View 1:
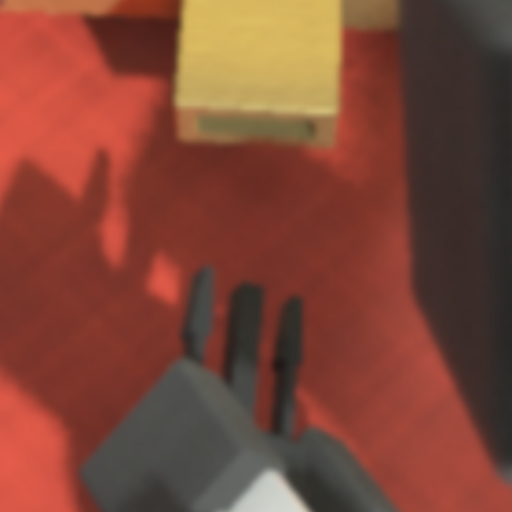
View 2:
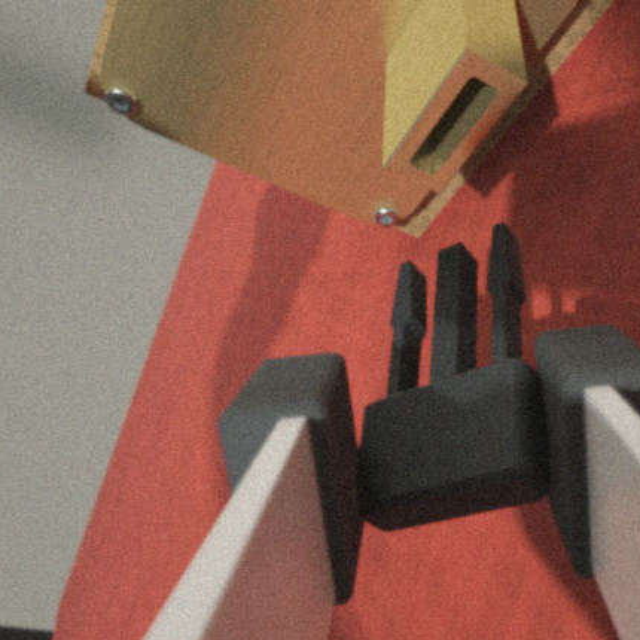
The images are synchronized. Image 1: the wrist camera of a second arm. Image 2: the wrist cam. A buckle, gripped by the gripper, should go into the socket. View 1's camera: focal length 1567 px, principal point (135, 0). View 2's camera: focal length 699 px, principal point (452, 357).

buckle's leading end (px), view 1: (247, 287)
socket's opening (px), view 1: (255, 127)
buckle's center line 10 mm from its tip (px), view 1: (242, 346)
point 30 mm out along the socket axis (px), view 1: (247, 292)
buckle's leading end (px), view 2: (458, 253)
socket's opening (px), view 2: (451, 129)
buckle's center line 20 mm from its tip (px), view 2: (453, 368)
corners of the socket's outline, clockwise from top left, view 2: (471, 74), (500, 91), (434, 176), (407, 163)
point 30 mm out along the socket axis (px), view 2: (458, 258)
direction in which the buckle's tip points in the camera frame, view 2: [0.04, -0.82, 0.58]
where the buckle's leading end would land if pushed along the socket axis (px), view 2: (451, 128)
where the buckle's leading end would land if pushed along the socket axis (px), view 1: (256, 126)
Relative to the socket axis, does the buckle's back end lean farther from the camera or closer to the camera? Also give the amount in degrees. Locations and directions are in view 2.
0°
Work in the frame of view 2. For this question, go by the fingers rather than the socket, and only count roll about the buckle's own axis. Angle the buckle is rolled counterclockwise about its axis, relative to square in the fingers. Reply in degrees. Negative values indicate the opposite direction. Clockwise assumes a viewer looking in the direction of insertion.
29
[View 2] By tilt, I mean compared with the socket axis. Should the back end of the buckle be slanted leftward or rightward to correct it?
It should be slanted rightward.
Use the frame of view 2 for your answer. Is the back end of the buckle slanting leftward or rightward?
It slants leftward.
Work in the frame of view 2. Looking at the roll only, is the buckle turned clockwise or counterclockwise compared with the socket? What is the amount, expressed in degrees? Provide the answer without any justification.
25° clockwise
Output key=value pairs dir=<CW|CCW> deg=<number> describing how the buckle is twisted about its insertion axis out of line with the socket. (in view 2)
dir=CW deg=25
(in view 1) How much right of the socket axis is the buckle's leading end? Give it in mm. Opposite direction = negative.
0
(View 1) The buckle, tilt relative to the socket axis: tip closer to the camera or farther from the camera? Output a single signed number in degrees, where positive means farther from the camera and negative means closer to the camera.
3
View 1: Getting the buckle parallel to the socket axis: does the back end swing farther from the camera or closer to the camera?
farther
